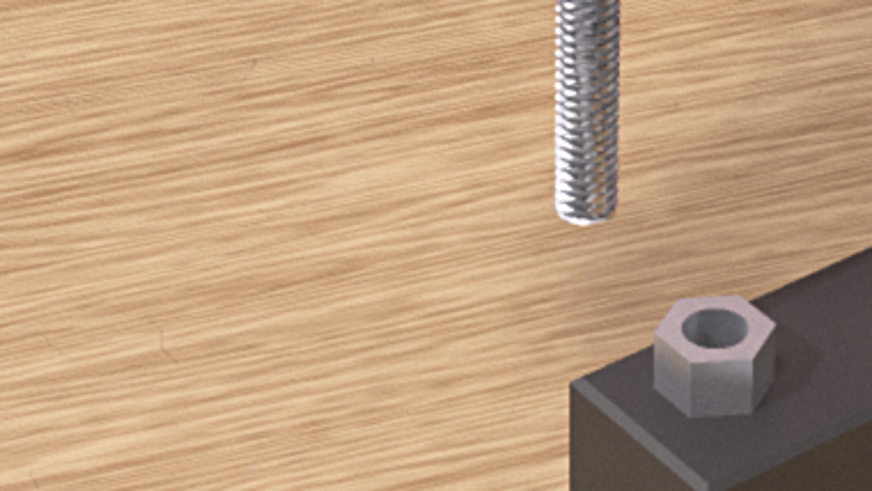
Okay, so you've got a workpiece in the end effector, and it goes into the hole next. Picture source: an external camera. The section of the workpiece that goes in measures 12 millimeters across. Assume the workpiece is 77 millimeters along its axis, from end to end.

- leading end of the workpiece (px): (586, 210)
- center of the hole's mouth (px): (715, 328)
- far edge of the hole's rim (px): (714, 308)
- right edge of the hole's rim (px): (749, 328)
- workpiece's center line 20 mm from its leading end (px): (587, 118)
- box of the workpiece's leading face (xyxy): [555, 194, 617, 227]
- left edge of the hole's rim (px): (681, 328)
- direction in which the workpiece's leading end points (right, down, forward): [-0.05, 0.89, 0.46]
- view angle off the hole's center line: 53°
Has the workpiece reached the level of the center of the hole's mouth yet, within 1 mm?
no
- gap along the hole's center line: 25 mm
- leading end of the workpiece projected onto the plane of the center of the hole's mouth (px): (586, 320)
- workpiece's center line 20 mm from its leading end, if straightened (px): (586, 121)
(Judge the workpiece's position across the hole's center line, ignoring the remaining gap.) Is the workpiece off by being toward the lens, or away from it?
Away from the lens, 2 mm.
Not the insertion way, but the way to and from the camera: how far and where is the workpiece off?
2 mm too far from the camera
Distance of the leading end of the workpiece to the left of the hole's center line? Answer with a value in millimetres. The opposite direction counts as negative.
+24
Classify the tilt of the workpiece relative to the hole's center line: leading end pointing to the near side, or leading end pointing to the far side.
near side
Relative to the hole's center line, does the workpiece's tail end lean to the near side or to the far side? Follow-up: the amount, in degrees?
far side, 3°
